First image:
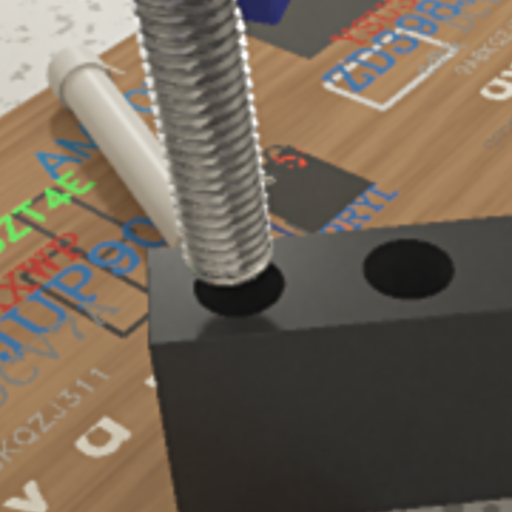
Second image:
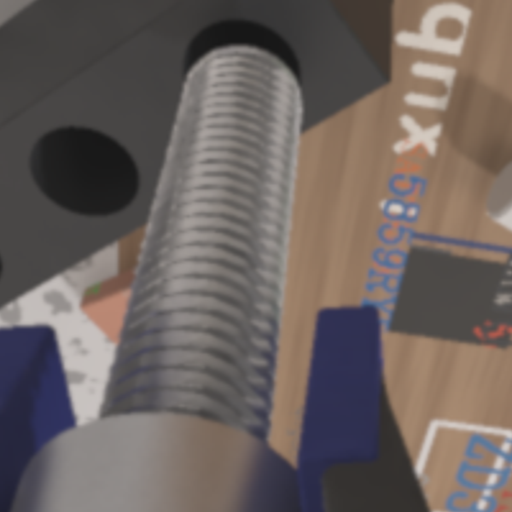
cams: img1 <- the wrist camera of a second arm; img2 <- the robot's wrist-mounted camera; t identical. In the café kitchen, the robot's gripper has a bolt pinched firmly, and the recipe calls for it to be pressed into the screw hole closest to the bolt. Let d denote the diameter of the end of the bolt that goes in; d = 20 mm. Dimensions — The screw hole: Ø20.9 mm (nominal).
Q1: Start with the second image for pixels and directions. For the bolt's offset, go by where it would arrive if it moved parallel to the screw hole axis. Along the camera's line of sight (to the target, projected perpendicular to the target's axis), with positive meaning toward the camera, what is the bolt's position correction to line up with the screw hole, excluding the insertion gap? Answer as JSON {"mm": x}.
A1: {"mm": -1.1}

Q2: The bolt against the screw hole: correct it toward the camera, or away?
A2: away

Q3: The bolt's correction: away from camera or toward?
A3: Away from the camera.

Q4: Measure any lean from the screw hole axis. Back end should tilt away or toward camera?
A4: away

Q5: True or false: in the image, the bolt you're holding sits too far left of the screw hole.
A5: False

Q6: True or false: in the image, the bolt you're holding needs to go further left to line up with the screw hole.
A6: True

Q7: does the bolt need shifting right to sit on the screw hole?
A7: no
